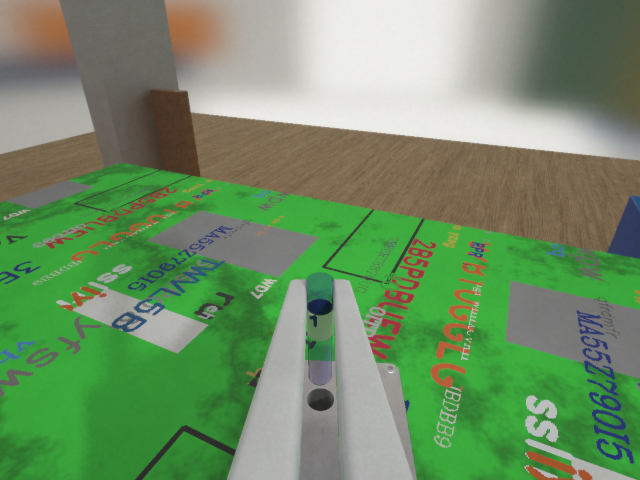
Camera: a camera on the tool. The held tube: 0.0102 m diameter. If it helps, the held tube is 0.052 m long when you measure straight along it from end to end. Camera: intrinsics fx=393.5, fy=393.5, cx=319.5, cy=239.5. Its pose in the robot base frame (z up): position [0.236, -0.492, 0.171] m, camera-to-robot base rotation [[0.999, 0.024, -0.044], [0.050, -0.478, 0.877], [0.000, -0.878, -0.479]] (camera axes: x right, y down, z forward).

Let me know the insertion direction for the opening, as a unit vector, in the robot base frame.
[0.00, 0.00, -1.00]
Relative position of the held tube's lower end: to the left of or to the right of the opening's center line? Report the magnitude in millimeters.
left, 0.3 mm
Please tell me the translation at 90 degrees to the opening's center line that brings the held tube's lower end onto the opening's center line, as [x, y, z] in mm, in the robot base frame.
[0.0, 6.5, 0.0]
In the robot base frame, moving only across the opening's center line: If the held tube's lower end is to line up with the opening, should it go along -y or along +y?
+y
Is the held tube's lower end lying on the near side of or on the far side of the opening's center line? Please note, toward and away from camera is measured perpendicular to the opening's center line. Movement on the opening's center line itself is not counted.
near side
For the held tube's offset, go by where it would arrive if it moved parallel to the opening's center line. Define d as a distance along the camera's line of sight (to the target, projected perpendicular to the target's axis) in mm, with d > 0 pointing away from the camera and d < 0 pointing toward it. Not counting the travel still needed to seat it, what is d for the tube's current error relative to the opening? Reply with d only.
-6.5
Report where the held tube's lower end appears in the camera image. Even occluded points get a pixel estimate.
(319, 377)
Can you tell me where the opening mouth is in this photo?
(320, 399)
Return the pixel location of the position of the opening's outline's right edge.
(334, 399)
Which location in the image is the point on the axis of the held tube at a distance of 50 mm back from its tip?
(319, 283)
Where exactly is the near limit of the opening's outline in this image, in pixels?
(320, 411)
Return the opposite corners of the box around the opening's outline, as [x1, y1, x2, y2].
[307, 388, 334, 411]
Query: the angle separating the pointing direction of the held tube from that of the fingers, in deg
89.6°
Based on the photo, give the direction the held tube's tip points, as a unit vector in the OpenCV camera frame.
[0.00, 0.88, 0.48]
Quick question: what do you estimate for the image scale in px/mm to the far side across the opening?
1.7
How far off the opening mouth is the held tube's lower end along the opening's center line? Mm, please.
22.1 mm
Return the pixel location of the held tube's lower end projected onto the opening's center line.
(320, 366)
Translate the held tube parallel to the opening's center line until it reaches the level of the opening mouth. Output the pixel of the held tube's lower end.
(319, 410)
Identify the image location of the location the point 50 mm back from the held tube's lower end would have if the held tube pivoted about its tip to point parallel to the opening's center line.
(319, 283)
